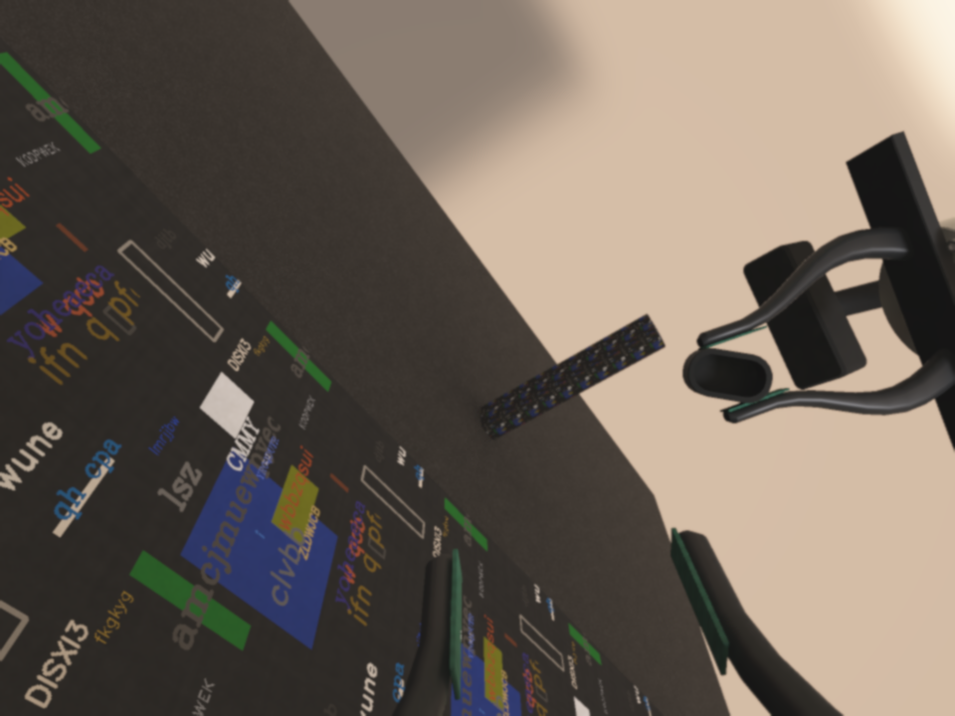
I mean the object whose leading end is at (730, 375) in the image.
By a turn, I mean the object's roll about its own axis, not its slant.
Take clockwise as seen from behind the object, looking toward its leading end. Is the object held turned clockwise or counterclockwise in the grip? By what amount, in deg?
29° counterclockwise
